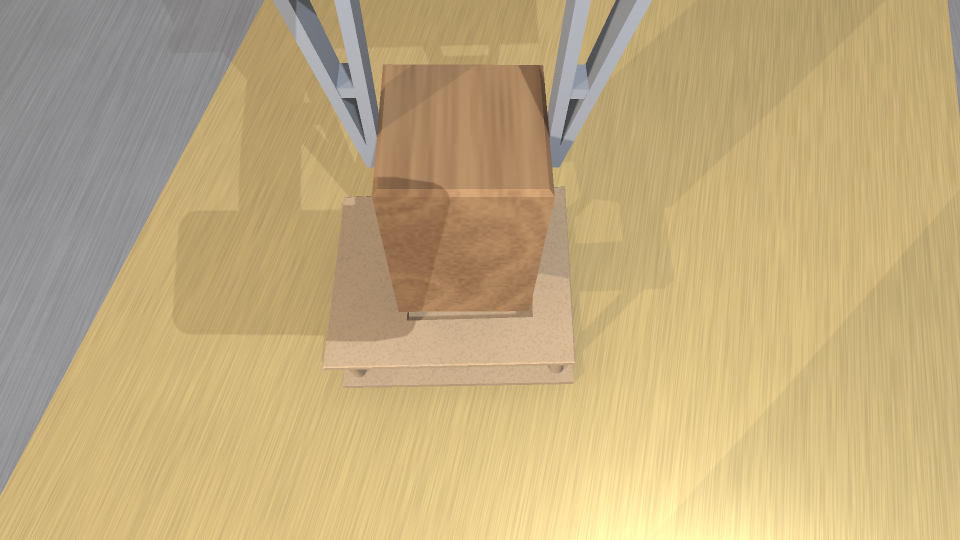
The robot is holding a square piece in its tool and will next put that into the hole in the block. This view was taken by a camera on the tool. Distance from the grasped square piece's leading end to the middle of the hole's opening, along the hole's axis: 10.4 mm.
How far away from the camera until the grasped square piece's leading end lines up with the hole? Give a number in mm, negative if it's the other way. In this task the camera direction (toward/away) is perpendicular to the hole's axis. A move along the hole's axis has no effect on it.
2.9

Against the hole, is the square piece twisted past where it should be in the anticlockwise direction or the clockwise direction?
anticlockwise

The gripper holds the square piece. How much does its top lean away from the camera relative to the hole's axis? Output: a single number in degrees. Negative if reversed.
0.6

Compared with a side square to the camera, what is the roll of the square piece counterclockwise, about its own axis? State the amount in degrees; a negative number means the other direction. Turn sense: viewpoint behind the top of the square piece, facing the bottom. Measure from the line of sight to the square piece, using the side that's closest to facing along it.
-0.1

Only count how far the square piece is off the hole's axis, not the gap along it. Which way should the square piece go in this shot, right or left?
It should go right.

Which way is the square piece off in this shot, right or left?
It's off to the left.

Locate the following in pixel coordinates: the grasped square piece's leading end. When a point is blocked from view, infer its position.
(464, 256)

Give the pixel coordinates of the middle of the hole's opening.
(470, 262)

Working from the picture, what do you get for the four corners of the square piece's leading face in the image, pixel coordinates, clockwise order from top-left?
(408, 208), (519, 208), (525, 309), (403, 309)

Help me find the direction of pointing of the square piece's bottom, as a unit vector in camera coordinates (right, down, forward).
[-0.02, 0.47, 0.88]

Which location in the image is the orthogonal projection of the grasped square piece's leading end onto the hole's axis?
(466, 247)

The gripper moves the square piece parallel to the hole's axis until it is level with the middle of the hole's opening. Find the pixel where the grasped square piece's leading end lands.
(467, 270)
